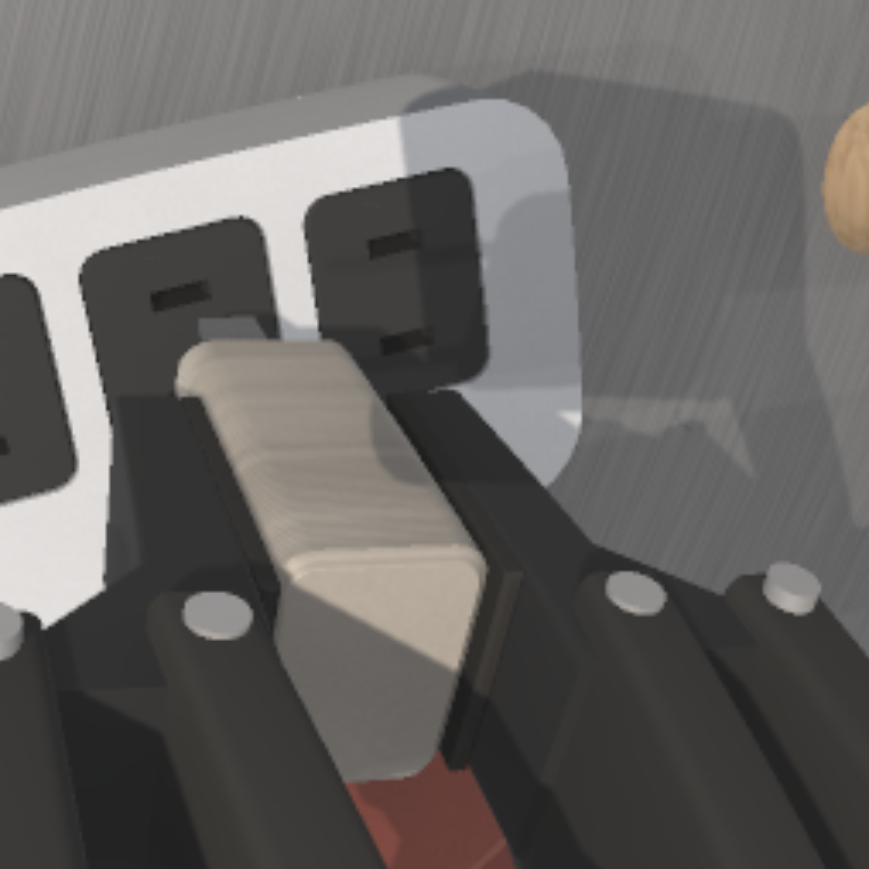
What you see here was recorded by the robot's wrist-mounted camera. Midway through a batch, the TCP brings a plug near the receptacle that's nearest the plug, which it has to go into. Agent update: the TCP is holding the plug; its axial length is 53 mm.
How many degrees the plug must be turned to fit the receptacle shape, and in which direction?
13° counterclockwise
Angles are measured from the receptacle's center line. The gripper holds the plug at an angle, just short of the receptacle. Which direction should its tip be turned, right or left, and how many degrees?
Left, 2 degrees
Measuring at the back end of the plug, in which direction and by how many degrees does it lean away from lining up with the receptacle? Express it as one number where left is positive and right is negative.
+2°
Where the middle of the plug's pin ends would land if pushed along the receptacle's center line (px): [197, 345]
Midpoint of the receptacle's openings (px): [190, 345]
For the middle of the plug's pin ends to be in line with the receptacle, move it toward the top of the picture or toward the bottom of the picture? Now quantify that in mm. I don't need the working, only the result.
0.0 mm
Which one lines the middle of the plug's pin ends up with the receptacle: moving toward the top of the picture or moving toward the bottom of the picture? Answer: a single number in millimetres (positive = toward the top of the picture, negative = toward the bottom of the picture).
0.0
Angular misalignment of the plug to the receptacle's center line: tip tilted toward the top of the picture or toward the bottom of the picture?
Up
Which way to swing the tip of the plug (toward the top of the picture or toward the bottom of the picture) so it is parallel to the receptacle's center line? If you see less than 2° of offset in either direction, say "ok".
Down
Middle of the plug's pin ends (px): [220, 373]
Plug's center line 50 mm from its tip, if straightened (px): [389, 595]
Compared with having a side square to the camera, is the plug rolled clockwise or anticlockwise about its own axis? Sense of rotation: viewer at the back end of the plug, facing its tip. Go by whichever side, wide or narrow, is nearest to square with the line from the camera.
Clockwise
